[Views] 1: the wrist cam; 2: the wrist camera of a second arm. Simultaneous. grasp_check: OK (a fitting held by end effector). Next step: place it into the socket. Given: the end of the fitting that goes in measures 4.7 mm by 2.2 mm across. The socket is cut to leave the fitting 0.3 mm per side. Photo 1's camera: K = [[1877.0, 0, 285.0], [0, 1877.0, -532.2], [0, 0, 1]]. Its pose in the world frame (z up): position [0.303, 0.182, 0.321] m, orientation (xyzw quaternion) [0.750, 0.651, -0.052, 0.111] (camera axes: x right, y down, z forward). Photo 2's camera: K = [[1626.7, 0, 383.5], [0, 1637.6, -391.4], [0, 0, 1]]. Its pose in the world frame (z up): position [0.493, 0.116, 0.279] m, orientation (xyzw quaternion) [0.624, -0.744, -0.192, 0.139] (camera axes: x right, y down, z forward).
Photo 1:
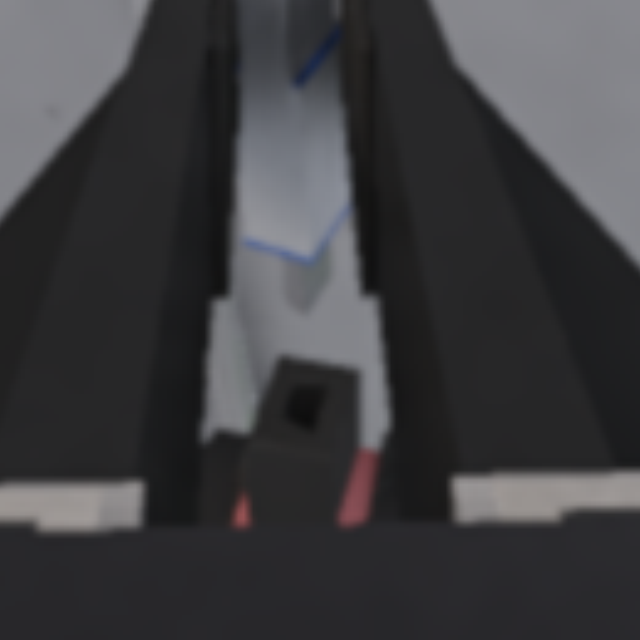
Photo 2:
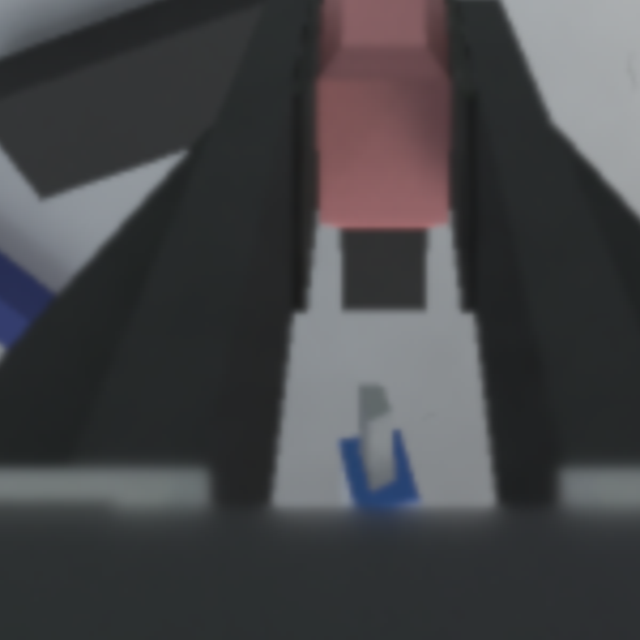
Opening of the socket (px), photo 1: [304, 402]
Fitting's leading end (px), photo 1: [306, 293]
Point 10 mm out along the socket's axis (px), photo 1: [302, 295]
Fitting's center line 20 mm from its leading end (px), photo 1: [292, 69]
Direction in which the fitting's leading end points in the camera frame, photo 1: [0.05, 0.95, 0.30]
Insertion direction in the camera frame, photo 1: [0.02, 0.96, 0.28]
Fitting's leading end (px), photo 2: [375, 400]
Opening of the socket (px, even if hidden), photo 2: [383, 272]
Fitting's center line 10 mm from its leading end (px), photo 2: [379, 499]
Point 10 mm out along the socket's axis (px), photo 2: [383, 372]
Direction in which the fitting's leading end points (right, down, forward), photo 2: [-0.03, -0.97, -0.26]
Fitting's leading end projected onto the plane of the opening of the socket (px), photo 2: [375, 284]
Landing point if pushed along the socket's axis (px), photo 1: [308, 417]
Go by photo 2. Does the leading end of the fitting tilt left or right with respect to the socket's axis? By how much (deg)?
Left, 2°
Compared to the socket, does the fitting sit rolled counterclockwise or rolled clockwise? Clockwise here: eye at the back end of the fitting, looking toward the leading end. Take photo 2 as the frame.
Clockwise
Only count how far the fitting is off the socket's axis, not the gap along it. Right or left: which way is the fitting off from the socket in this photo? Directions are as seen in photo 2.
It's off to the left.
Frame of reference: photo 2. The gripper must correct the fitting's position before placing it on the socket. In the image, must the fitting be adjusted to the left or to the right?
To the right
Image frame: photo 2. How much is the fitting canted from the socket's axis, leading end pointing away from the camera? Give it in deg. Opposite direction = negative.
2
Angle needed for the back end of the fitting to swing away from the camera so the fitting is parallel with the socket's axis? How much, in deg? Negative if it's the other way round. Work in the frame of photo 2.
2
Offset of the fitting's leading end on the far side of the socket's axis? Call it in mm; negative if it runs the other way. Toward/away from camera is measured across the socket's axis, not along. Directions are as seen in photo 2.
-1.5
